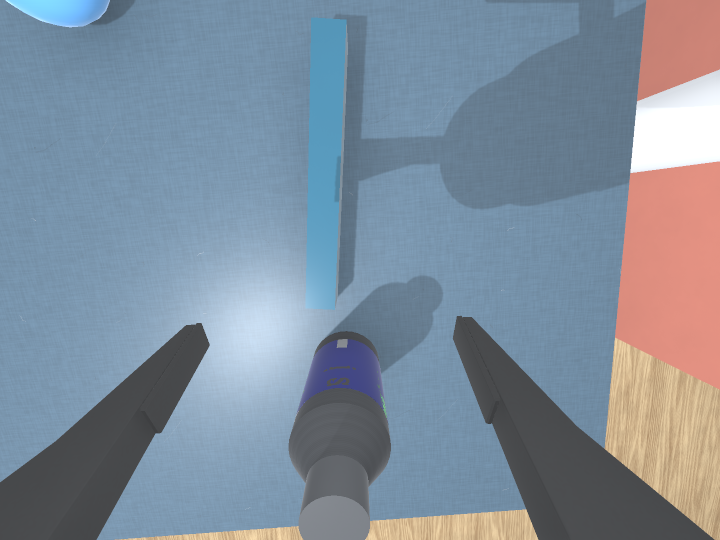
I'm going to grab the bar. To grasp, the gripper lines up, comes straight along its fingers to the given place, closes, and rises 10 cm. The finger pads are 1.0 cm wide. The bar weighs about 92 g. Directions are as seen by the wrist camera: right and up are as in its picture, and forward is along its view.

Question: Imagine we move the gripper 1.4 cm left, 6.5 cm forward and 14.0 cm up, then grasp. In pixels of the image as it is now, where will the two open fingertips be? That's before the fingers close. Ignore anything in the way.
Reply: (240, 53) and (391, 49)

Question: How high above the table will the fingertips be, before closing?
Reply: 3.8 cm

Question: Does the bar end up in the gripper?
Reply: No.

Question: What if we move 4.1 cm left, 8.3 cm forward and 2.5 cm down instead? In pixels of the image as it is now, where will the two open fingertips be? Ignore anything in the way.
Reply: (208, 346) and (344, 342)

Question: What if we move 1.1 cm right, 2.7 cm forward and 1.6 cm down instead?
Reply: (264, 357) and (459, 351)
